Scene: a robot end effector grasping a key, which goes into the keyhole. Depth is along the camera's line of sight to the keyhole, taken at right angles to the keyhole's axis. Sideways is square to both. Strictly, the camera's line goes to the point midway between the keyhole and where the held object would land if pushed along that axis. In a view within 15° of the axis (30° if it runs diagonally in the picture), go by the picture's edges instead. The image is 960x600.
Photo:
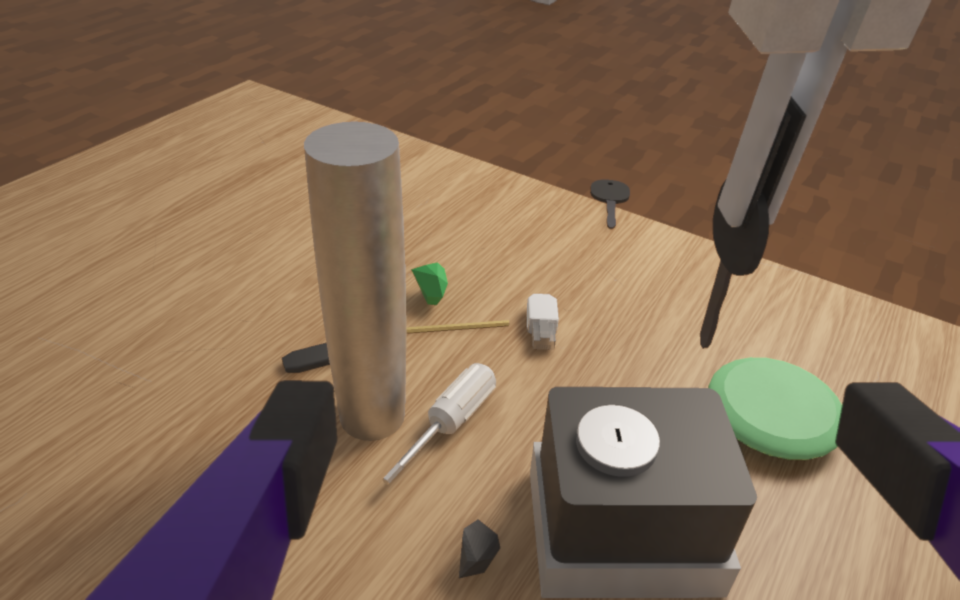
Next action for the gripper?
Roll the key 6.6° clockwise, as seen from its upper end. Shift the key 19.9 mm left and 8.8 mm closer to the camera. Then guide it straight in.
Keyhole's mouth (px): (618, 435)
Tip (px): (704, 346)
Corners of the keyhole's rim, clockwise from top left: (614, 428), (619, 428), (623, 442), (617, 442)
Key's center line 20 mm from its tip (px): (717, 299)
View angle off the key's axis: 51.2°
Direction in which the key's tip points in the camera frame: [-0.03, 0.79, 0.62]
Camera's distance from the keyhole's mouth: 28.4 cm
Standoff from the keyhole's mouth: 44.5 mm
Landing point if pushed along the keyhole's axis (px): (676, 434)
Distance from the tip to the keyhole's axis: 21.8 mm
